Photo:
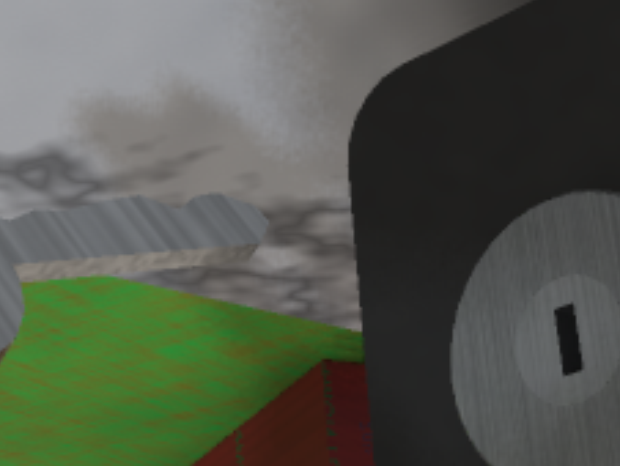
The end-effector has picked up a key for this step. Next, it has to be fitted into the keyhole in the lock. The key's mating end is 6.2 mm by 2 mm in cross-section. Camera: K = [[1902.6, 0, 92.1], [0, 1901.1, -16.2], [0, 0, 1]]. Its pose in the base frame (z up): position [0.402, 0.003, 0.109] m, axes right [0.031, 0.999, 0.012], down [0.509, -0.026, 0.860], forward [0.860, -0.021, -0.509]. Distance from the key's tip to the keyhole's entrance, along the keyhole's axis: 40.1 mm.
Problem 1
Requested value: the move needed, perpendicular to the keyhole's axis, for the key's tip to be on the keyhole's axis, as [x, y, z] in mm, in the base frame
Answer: [-0.2, 0.2, 0.8]
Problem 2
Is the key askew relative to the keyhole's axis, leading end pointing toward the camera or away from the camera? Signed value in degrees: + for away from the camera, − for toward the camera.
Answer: 9
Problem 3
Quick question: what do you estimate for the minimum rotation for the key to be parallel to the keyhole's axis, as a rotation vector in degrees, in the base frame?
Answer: [13, -12, 0]
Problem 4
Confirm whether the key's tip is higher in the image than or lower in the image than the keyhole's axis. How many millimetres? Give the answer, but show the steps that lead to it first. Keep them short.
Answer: Leading end at [256, 223], keyhole at [568, 339]
Gap along the axis ≈ 40.1 mm
Pushed straight in, it lands at [565, 331]
Its miss has a component of 6.3 px up in the image
Scale that way ≈ 10.84 px/mm
Offset = 6.3 / 10.84 = 0.6 mm
=> higher, 0.6 mm
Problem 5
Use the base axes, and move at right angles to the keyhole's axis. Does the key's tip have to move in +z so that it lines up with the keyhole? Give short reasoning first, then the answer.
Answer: Move down in the image ≈ 0.6 mm, along [0.39, -0.35, 0.85]
Move away from the camera ≈ -0.7 mm, along [0.63, -0.57, -0.52]
z: 0.6 × 0.85 + -0.7 × -0.52 = 0.9 mm
=> yes
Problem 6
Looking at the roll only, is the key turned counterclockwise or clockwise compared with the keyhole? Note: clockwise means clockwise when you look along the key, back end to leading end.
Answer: counterclockwise
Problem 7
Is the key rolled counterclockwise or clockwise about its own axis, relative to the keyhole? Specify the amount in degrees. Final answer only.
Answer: counterclockwise, 28 degrees
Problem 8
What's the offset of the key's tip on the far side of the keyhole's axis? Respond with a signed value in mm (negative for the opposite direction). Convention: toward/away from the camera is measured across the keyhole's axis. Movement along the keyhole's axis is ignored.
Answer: 0.7
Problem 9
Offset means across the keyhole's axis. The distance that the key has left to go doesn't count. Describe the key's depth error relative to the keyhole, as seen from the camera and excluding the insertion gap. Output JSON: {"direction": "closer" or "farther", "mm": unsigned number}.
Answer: {"direction": "farther", "mm": 0.7}
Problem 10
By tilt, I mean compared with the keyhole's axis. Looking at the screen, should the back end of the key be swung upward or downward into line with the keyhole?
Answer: upward
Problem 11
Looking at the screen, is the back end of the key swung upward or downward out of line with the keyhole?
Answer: downward
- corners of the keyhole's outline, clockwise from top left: [554, 309], [573, 302], [584, 370], [563, 376]
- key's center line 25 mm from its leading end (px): [25, 240]
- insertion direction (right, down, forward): [0.76, 0.32, 0.56]
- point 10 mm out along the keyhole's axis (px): [499, 315]
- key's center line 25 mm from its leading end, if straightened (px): [14, 137]
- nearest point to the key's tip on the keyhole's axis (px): [259, 231]
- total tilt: 18 degrees
